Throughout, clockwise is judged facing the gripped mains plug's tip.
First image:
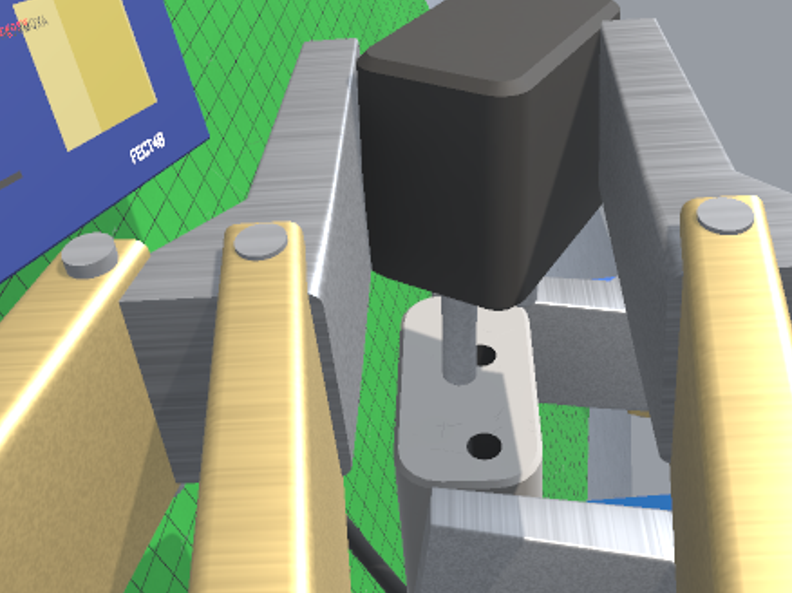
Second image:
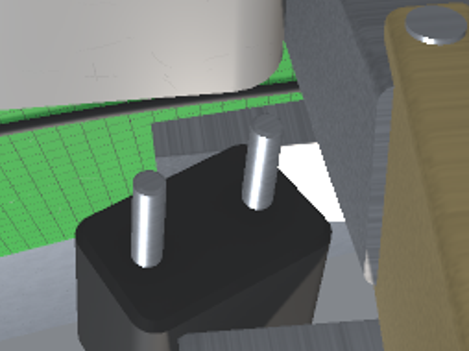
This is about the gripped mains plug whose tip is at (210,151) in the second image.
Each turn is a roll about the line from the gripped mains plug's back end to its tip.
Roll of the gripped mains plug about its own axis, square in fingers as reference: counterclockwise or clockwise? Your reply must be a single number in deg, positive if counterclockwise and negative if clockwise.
+28

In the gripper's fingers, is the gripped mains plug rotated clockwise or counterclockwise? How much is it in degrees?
counterclockwise, 28 degrees
